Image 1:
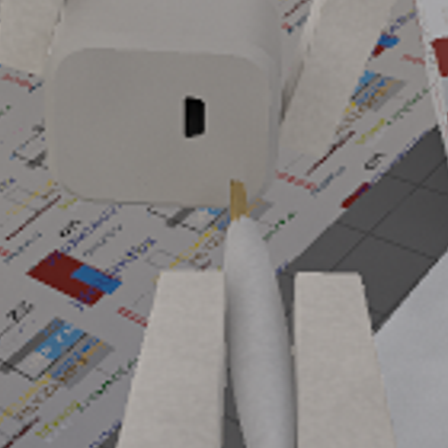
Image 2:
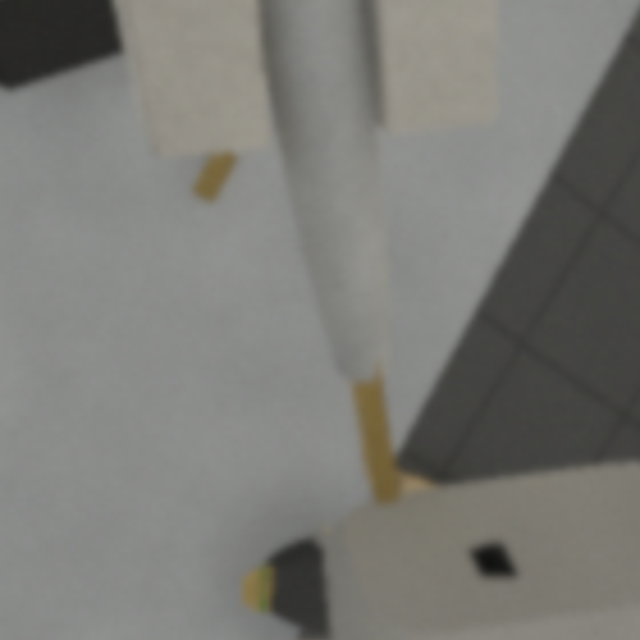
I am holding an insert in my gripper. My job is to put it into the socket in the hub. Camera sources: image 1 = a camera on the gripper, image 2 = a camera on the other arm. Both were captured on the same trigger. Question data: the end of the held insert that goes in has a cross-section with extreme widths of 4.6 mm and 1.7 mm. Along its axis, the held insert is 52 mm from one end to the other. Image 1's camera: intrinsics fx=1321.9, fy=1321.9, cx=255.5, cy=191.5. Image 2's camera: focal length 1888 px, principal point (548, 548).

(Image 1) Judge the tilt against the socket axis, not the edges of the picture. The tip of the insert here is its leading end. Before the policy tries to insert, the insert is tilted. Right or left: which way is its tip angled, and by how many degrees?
Left, 5 degrees
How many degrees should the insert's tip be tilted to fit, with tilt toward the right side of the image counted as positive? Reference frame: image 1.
5°
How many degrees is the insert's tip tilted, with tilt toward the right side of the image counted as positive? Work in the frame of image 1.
-5°
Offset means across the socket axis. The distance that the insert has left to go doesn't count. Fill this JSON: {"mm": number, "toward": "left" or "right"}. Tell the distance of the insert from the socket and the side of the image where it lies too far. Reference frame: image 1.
{"mm": 5.7, "toward": "right"}
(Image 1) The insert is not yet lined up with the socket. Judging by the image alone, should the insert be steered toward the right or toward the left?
Toward the left
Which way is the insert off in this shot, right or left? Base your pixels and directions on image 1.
It's off to the right.
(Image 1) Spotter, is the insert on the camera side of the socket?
No
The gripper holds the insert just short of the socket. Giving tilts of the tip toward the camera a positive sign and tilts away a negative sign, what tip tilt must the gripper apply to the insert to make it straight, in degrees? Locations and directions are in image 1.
+7°
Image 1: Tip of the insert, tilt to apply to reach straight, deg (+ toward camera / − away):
7°
